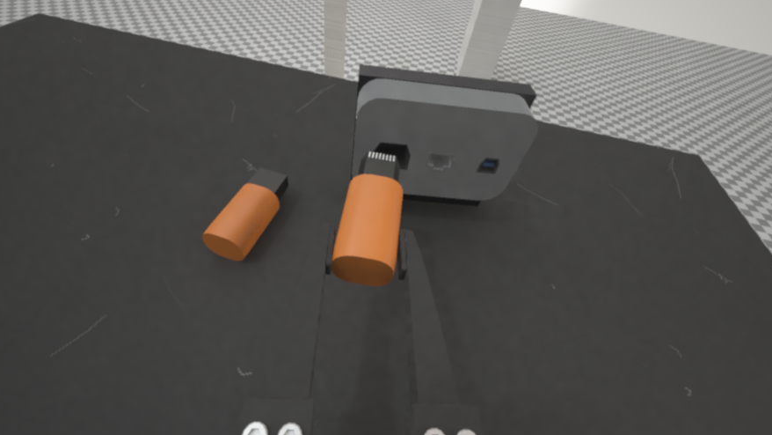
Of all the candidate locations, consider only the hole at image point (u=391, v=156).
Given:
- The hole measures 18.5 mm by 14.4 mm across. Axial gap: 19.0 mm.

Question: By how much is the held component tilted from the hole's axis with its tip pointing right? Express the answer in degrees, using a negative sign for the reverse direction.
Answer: 6.9

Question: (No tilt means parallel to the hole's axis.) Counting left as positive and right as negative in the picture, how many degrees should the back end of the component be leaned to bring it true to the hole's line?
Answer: -6.9°

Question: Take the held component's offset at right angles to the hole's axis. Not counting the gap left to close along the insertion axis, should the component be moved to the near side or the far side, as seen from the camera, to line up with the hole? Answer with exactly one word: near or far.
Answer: far

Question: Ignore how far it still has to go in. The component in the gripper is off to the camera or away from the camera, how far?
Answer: To the camera, 9.3 mm.

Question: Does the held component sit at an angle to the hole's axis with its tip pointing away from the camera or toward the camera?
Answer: Toward

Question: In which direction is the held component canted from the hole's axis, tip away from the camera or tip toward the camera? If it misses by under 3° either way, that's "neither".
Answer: neither

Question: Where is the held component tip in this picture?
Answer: [380, 165]

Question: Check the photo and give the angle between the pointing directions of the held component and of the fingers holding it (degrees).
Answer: 7.2°

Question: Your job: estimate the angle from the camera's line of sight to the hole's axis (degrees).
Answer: 36.8°

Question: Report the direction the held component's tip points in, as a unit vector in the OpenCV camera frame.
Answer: [0.13, -0.80, 0.58]

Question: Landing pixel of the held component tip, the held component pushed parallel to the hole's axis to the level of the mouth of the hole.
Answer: [380, 141]

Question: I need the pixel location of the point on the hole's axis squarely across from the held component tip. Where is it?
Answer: [392, 180]
